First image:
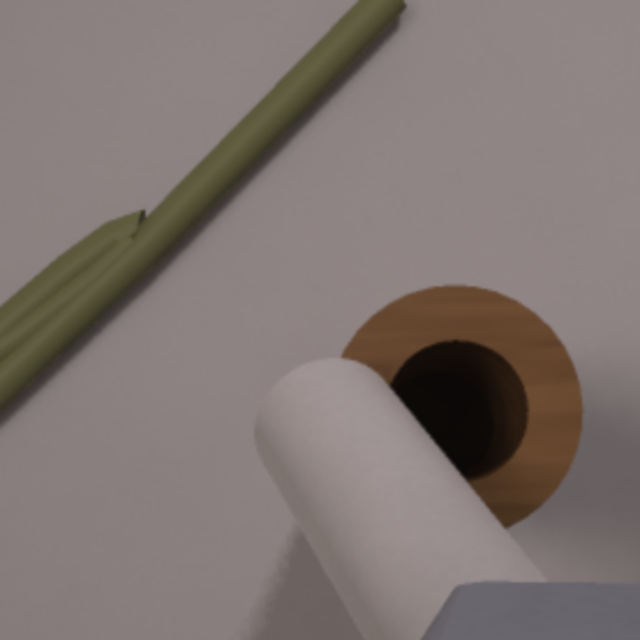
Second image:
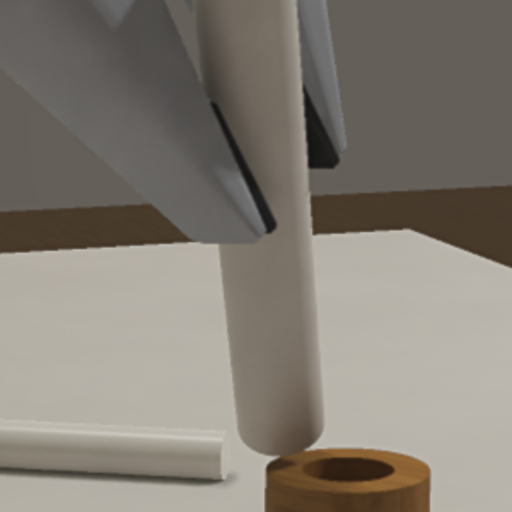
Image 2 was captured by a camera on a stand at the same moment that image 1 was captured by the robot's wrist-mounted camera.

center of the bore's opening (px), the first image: x=457, y=411
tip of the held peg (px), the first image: x=326, y=424
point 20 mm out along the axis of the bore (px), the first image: x=472, y=399
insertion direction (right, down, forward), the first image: [-0.15, 0.06, 0.99]
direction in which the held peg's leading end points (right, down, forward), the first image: [-0.44, -0.40, 0.80]
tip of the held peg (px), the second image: x=281, y=423
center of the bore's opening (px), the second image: x=348, y=469
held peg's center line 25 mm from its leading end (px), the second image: x=269, y=293
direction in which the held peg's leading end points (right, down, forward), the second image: [0.01, 0.76, 0.65]
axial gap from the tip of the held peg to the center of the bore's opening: 5 mm
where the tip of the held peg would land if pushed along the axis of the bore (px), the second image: x=280, y=456
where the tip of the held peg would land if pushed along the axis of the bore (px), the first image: x=328, y=426
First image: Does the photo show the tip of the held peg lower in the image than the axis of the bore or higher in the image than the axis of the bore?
lower
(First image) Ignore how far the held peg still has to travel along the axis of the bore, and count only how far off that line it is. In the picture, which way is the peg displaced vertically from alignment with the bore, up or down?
Down
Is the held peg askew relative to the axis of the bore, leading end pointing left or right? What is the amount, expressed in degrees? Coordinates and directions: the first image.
left, 18.6 degrees
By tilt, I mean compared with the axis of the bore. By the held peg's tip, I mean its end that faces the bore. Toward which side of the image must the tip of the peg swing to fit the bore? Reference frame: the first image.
Right
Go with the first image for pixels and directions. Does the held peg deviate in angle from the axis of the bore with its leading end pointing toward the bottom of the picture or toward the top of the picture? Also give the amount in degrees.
up, 26.6 degrees
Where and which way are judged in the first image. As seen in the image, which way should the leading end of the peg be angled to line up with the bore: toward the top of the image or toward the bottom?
bottom
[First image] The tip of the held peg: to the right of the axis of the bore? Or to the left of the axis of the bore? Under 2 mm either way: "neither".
left
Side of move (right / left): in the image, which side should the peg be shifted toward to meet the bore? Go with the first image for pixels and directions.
Right
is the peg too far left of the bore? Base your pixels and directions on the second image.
yes
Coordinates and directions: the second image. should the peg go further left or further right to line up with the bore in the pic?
further right
